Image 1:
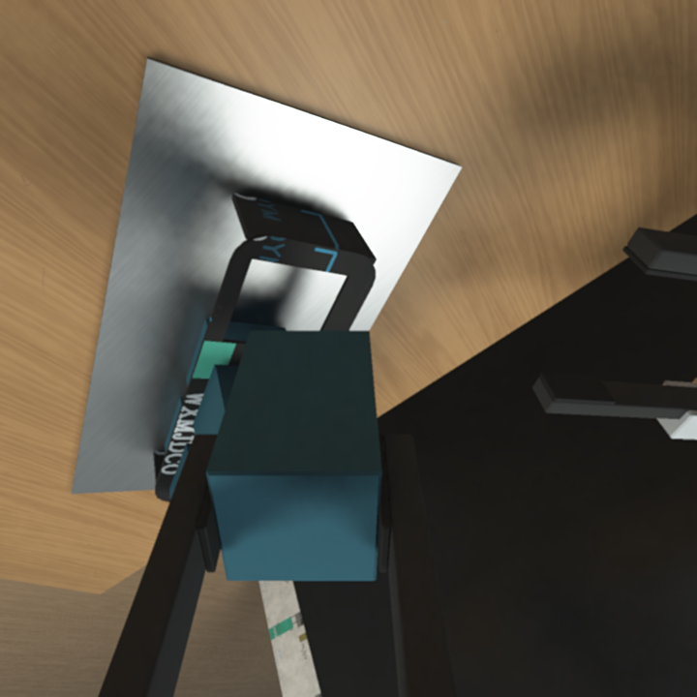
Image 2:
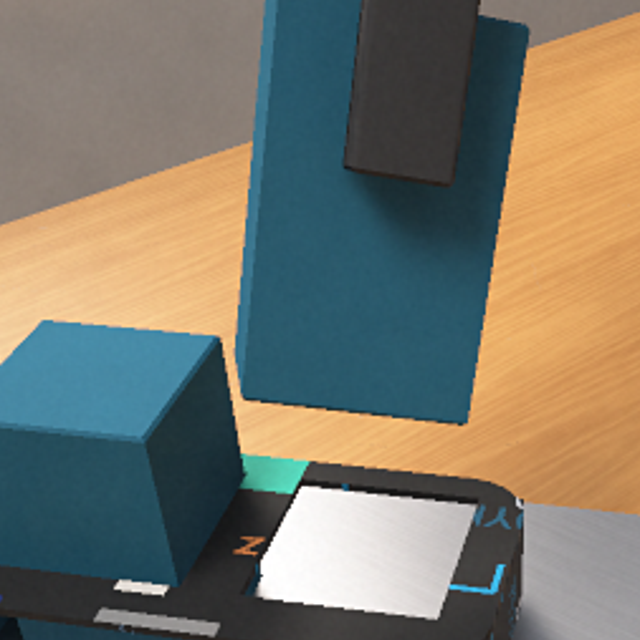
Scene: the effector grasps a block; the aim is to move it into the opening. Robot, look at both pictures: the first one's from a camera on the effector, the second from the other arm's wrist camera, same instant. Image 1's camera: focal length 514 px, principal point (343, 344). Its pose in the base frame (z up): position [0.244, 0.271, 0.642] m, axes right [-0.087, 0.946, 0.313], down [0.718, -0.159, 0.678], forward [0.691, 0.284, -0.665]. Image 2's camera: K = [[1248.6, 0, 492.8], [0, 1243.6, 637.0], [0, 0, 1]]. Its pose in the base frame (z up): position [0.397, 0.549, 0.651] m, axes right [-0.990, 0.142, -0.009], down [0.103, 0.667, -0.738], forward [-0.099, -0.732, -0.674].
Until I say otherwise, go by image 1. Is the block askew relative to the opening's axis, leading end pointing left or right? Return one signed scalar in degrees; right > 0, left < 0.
+15
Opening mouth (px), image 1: (285, 309)
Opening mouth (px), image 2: (364, 544)
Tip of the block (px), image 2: (344, 390)
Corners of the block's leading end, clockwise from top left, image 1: (252, 331), (367, 331), (364, 420), (262, 420)
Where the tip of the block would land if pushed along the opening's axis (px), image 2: (360, 546)
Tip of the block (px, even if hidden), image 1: (311, 378)
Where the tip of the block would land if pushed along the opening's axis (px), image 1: (286, 311)

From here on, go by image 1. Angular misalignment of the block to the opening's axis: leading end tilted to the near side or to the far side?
Far side

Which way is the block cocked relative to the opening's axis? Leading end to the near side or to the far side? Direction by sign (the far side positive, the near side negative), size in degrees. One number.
+18
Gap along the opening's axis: 4.2 cm

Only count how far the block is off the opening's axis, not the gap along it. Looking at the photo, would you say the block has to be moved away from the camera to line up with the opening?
No

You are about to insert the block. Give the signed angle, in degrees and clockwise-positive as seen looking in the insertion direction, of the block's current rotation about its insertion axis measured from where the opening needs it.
-22°

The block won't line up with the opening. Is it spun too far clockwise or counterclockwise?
It's spun 22° too far counterclockwise.
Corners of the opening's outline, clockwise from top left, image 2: (301, 478), (479, 498), (437, 619), (238, 594)
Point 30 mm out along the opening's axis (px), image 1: (302, 355)
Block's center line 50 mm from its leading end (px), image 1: (303, 469)
